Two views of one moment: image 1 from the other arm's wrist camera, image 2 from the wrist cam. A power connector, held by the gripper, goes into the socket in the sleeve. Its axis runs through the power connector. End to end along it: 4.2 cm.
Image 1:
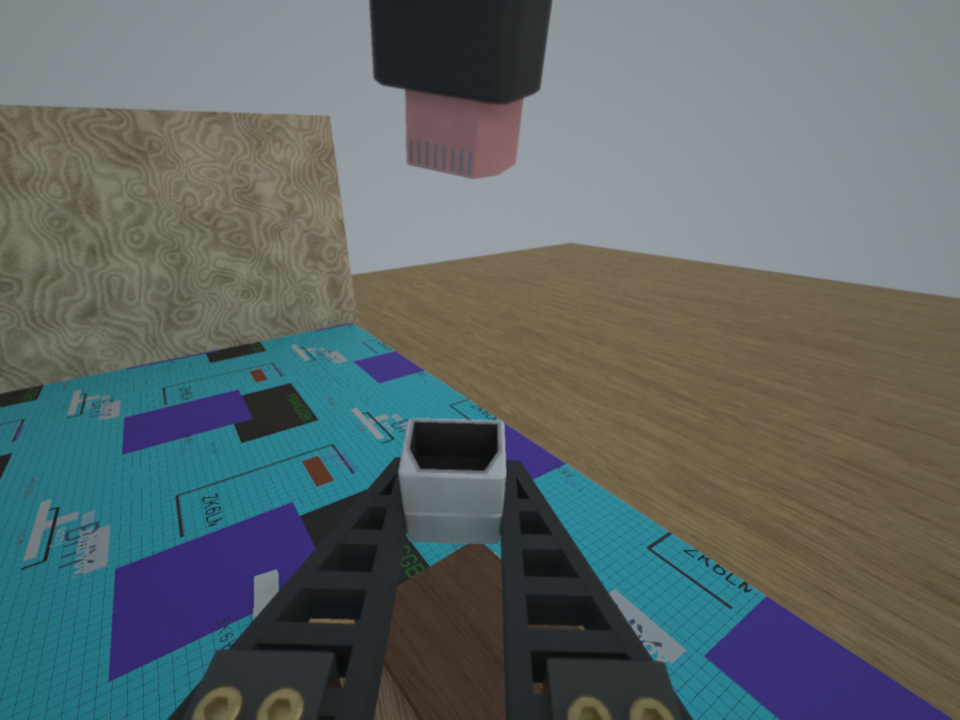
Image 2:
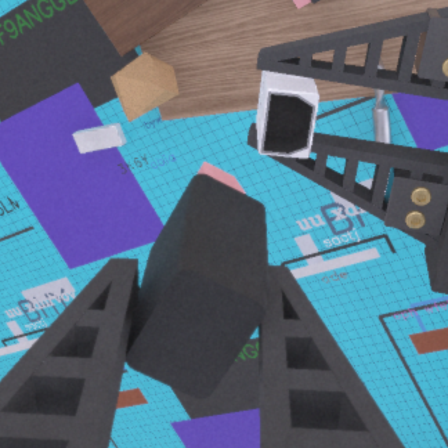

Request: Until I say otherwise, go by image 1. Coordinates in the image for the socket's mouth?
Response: (454, 445)

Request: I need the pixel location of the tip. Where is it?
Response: (455, 163)

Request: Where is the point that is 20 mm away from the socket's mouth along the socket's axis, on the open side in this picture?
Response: (452, 365)

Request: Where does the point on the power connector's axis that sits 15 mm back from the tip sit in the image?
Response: (460, 54)

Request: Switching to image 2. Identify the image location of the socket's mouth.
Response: (288, 125)

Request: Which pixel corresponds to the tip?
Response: (210, 205)

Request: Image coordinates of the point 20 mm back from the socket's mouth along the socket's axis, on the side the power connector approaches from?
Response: (294, 157)

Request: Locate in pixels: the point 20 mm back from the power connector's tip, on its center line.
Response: (203, 256)

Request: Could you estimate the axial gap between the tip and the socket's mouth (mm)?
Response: 46 mm

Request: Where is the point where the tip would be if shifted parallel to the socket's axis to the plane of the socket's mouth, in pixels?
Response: (216, 119)

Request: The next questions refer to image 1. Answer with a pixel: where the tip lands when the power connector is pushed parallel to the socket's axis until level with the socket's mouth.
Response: (457, 377)

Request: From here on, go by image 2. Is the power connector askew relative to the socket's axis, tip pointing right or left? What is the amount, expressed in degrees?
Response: right, 1 deg

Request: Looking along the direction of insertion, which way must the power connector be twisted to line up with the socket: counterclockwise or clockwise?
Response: counterclockwise

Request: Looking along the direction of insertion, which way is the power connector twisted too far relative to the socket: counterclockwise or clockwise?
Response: clockwise

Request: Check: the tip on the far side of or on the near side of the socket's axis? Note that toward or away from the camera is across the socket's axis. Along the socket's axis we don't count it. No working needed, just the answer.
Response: near side

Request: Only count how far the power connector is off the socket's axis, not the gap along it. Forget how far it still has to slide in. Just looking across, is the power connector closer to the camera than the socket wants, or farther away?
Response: closer

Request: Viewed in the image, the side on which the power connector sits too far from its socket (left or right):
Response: Left

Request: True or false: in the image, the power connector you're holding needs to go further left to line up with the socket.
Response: False

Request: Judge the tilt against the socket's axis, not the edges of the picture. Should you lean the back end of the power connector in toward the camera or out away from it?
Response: away
